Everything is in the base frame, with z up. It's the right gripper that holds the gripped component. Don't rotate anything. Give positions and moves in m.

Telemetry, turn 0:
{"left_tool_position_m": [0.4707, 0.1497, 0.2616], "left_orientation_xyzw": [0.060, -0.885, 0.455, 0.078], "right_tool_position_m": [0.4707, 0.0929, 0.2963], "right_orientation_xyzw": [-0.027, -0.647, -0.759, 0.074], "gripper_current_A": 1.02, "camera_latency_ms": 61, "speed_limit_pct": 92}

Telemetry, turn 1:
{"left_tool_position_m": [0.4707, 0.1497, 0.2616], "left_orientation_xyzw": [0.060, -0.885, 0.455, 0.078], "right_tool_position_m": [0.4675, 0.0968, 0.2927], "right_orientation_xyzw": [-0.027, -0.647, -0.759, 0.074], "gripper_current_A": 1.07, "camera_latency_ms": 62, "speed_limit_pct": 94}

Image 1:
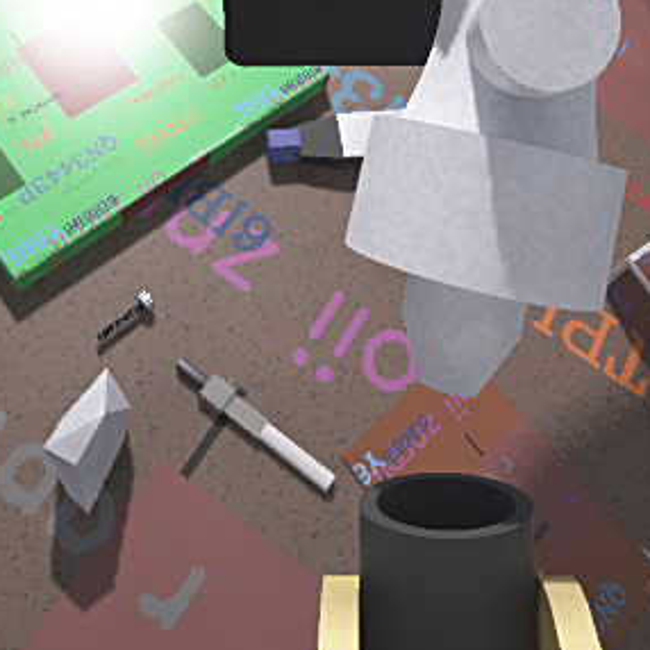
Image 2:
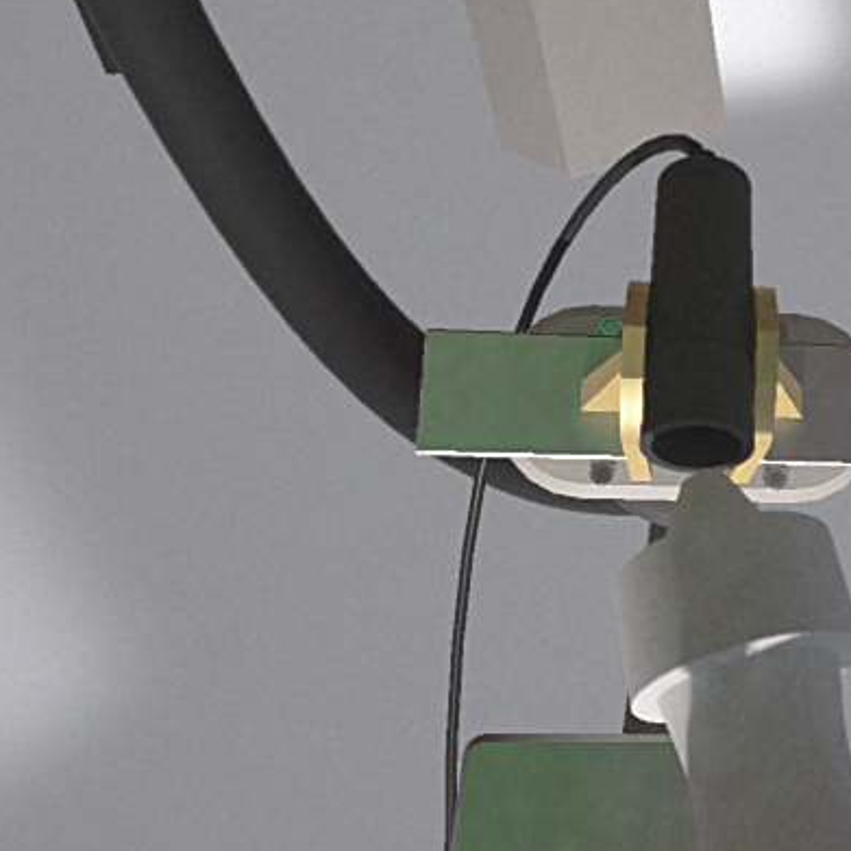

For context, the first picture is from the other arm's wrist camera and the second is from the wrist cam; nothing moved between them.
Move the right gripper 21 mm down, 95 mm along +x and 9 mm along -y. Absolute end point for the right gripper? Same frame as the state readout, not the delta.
[0.5625, 0.0878, 0.2717]
